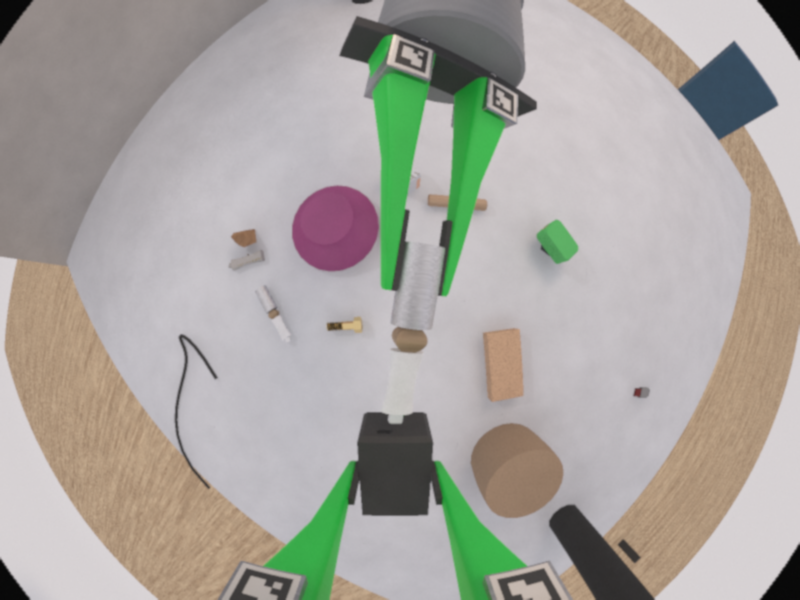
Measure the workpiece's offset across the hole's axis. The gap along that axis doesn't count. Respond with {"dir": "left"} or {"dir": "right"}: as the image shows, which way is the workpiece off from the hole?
{"dir": "right"}
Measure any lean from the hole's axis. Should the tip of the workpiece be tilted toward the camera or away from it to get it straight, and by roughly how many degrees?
Toward the camera, 3.4°
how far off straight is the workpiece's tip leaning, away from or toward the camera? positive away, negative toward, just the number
+3.4°
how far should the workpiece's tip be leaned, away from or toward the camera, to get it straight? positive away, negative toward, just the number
-3.4°
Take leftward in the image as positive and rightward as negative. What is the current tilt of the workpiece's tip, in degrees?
8.5°
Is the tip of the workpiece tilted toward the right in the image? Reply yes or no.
no
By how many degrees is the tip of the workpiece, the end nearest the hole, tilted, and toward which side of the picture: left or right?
8.5° to the left
